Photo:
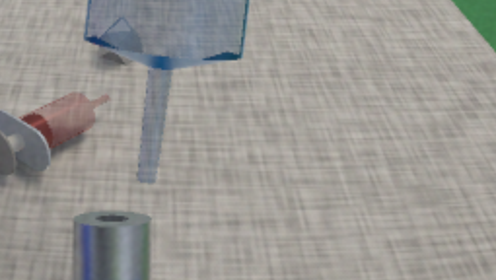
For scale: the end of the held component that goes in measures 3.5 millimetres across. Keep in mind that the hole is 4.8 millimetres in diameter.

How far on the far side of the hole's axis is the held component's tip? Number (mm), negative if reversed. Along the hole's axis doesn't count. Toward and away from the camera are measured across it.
5.7
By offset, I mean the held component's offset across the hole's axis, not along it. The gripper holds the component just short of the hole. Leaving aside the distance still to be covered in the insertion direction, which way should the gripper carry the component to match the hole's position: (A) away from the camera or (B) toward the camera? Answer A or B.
B
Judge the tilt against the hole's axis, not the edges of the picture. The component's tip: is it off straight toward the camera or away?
Away, by 6°.
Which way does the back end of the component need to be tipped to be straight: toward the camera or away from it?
The back end needs to be tipped away from the camera.
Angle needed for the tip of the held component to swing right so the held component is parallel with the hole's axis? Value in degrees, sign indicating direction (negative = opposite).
7
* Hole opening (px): (112, 218)
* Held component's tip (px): (146, 180)
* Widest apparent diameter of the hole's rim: 33 px
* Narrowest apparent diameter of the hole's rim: 7 px
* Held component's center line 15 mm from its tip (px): (158, 83)
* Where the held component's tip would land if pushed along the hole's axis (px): (146, 211)
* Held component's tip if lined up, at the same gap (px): (112, 186)
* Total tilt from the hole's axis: 9 deg
